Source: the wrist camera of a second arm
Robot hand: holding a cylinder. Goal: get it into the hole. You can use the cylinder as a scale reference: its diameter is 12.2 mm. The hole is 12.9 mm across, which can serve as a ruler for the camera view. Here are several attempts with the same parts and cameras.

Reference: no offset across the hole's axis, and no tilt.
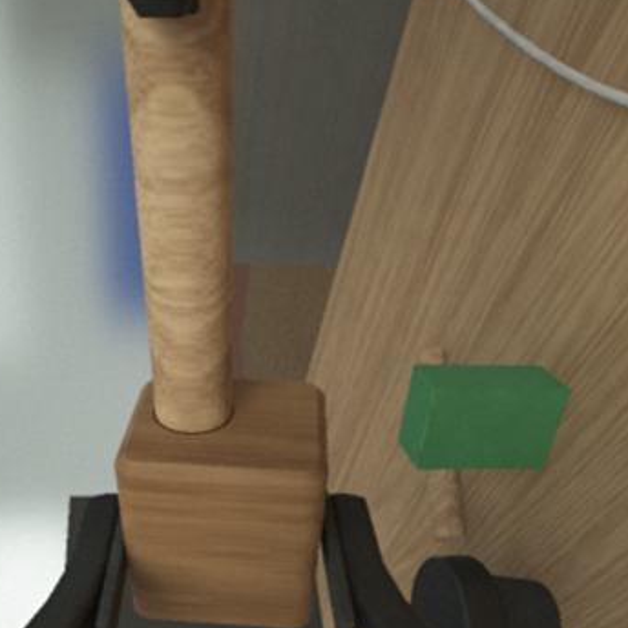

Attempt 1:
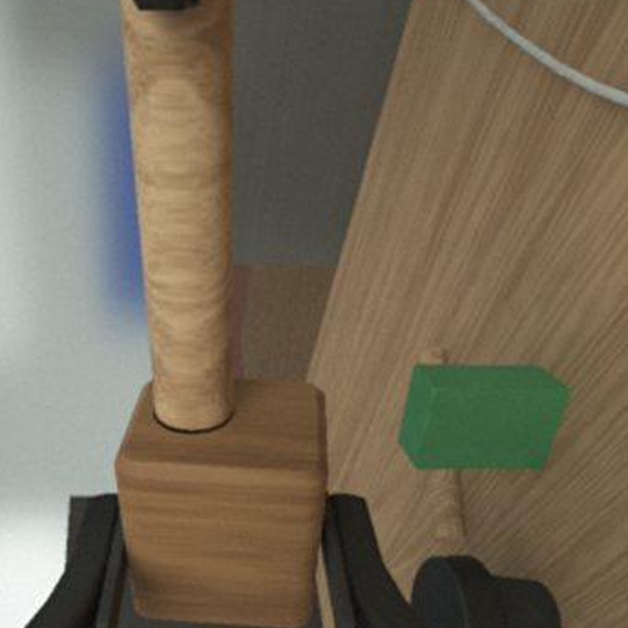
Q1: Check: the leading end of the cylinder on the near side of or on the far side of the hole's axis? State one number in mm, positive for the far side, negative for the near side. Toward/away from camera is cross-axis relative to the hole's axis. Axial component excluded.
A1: 0
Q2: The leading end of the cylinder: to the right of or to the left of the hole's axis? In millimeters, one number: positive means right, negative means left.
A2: 0

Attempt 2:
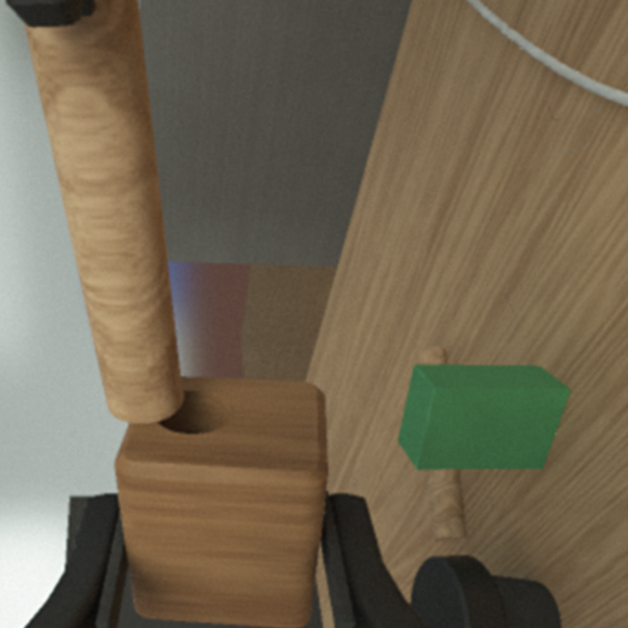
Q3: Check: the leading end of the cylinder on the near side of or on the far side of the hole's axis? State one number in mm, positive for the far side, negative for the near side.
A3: 3
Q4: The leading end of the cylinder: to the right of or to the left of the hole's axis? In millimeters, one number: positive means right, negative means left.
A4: -8

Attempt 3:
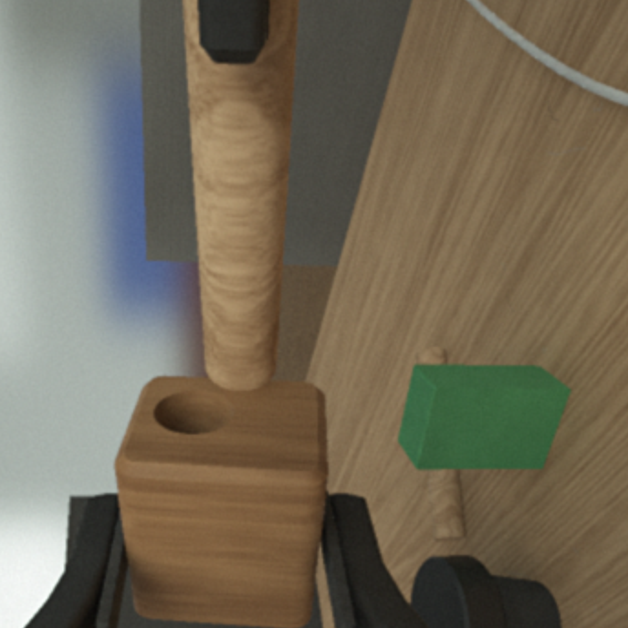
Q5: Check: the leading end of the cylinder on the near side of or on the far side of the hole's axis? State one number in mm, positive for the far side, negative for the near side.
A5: 12
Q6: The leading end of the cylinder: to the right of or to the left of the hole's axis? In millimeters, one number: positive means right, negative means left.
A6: 8

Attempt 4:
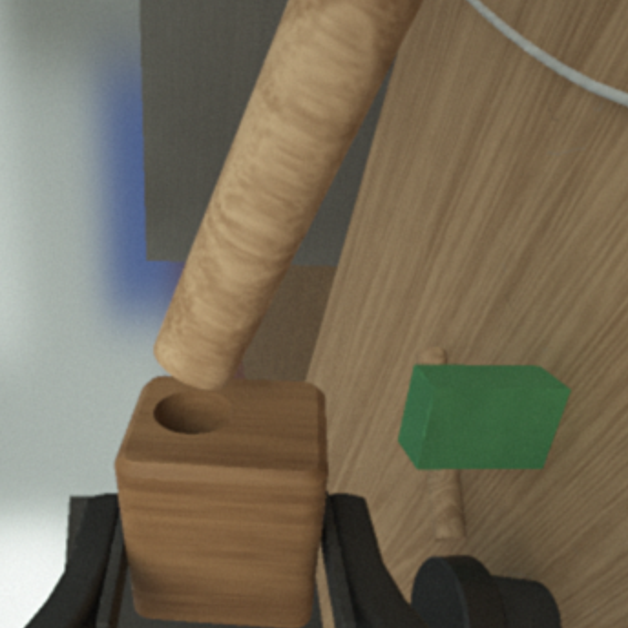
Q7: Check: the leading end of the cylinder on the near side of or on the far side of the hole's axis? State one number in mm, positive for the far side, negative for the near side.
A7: -4
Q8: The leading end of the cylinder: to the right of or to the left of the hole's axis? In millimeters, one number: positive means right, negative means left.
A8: 0

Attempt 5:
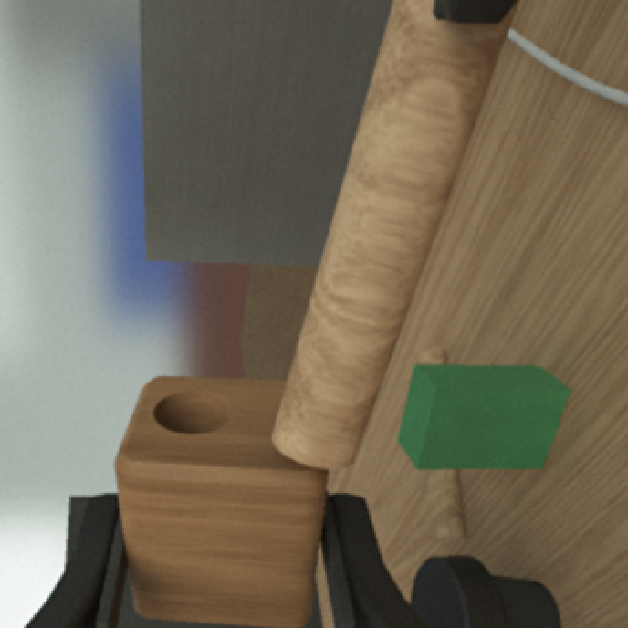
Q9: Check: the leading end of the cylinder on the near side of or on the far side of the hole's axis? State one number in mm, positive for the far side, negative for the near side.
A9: -12
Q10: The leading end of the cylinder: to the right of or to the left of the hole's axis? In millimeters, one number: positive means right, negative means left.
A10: 18

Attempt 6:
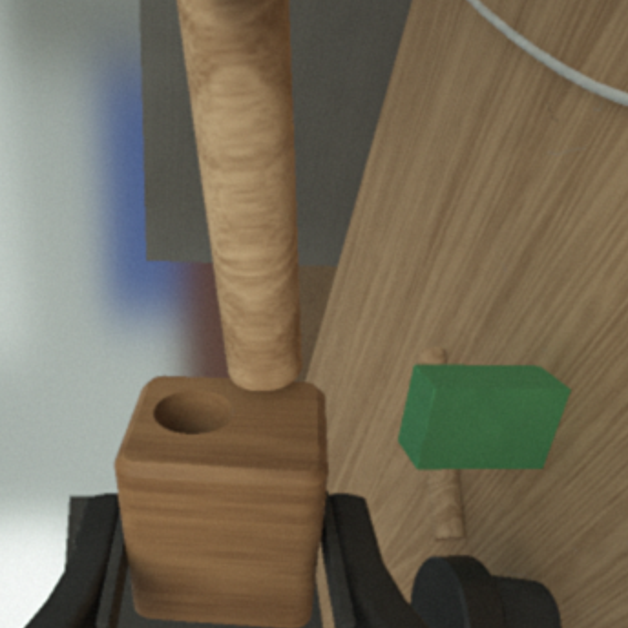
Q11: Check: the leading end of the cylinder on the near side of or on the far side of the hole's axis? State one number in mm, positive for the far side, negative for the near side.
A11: 8
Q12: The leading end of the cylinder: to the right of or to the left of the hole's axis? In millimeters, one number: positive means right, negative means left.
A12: 12

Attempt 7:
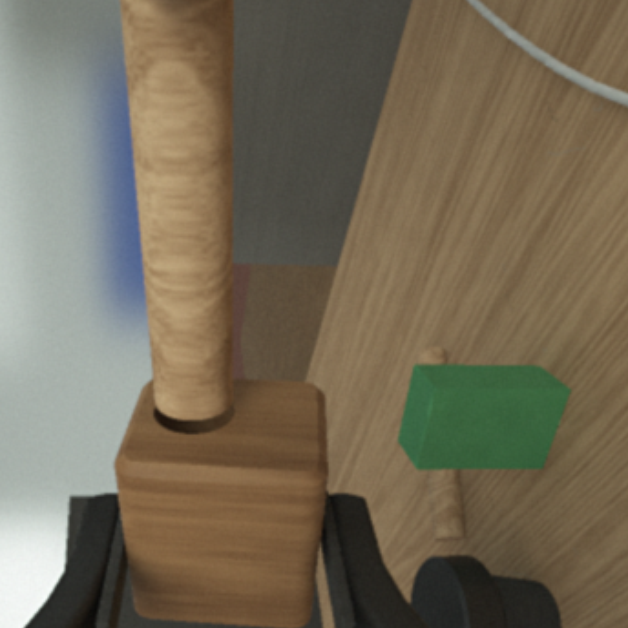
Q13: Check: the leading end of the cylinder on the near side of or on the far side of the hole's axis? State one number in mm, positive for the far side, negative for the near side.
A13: 0
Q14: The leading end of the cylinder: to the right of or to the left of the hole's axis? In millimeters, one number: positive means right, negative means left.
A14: 0
